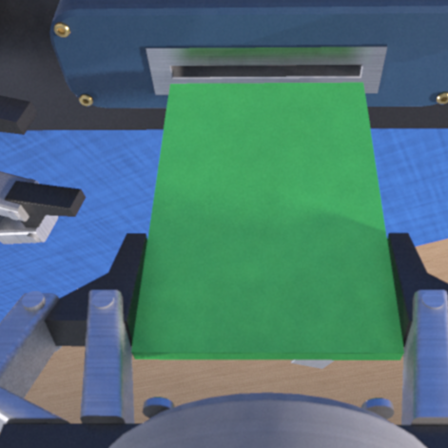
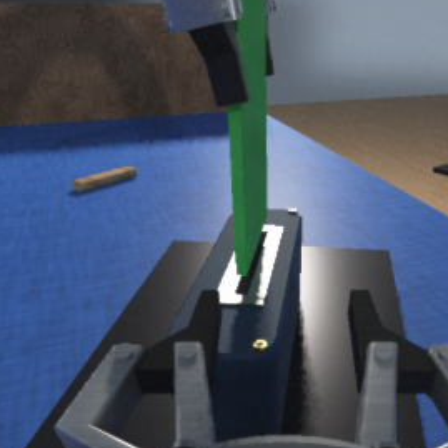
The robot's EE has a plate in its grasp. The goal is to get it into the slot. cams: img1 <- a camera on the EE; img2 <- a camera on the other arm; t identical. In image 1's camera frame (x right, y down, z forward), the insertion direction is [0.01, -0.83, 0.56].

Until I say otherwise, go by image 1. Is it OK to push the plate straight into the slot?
Yes. It's lined up and straight, so slide it straight in.
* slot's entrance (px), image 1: [266, 71]
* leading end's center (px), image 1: [266, 87]
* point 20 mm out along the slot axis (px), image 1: [266, 115]
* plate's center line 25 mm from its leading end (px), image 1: [266, 145]
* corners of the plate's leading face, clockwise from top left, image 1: [170, 83], [363, 81], [361, 92], [172, 93]
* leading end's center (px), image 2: [253, 242]
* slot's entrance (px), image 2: [253, 258]
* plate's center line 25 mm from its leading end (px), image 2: [252, 183]
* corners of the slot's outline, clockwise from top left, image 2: [258, 230], [267, 231], [246, 294], [234, 293]
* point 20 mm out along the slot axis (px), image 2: [252, 213]
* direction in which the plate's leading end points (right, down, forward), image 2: [0.00, 0.86, 0.51]
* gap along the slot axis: 7.2 mm
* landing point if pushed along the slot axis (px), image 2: [253, 258]
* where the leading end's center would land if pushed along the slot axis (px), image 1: [266, 72]
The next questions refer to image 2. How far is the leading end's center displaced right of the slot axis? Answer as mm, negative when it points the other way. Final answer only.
0.3
